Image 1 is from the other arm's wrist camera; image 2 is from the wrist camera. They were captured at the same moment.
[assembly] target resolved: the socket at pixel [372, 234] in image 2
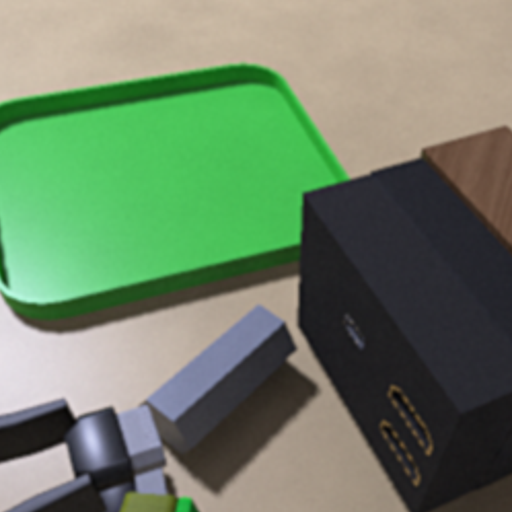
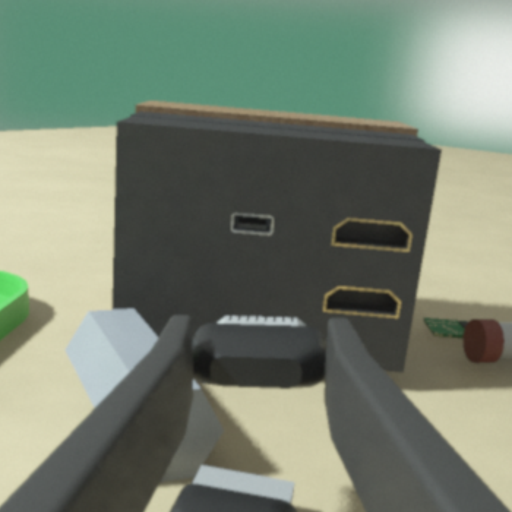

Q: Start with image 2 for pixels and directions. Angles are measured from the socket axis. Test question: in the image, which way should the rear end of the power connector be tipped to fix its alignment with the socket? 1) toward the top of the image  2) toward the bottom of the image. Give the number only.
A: 2
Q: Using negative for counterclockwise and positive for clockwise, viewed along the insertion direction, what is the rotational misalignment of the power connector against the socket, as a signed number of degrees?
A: -4°
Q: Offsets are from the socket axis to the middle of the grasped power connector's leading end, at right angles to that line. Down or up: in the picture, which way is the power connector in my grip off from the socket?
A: down
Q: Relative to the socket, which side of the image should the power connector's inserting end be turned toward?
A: Left
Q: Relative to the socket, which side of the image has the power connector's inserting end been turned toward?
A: Right
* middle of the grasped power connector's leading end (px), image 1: [156, 431]
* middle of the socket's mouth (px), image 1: [410, 417]
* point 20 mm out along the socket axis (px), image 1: [358, 439]
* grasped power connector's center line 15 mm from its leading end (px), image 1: [111, 445]
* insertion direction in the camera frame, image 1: [0.89, -0.33, 0.30]
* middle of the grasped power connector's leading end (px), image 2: [261, 331]
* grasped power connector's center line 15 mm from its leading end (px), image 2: [258, 351]
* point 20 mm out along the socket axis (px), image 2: [381, 248]
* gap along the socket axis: 77.5 mm
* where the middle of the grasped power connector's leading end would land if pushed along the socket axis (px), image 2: [261, 254]
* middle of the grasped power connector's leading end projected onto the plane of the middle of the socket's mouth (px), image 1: [356, 356]
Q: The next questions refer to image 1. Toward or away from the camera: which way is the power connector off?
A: Away from the camera
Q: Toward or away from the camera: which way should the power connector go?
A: Toward the camera
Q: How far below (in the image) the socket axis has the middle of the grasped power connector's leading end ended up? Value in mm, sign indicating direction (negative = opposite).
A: -27.0
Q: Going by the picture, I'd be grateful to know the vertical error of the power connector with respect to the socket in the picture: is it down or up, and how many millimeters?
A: Up, 27.0 mm
